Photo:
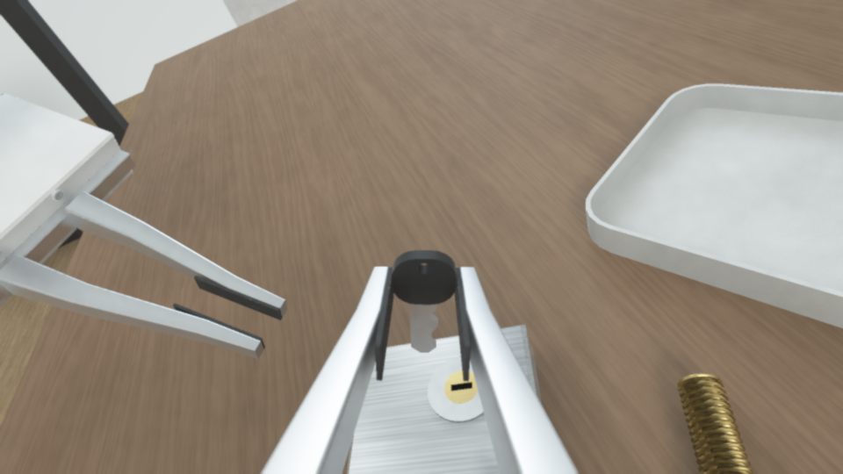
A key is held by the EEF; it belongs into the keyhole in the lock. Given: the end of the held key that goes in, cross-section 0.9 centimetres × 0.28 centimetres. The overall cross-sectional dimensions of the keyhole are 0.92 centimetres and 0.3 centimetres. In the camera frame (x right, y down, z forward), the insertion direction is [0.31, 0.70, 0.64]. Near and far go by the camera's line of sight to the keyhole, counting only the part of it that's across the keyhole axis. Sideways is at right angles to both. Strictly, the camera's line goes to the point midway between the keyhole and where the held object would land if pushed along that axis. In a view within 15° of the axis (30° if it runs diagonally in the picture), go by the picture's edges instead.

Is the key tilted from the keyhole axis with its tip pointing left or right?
Left
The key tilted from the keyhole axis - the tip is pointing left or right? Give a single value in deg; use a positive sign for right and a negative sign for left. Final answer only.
-17.3
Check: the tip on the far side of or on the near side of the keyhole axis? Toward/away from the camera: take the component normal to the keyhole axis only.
Near side
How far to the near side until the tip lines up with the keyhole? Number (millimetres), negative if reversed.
-8
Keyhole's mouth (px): [461, 386]
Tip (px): [424, 349]
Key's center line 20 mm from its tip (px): [424, 309]
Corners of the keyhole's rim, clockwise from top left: [450, 384], [472, 381], [472, 388], [450, 391]
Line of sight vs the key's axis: 37.5°
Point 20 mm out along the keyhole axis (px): [448, 360]
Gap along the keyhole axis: 44 mm
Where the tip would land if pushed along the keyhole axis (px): [457, 410]
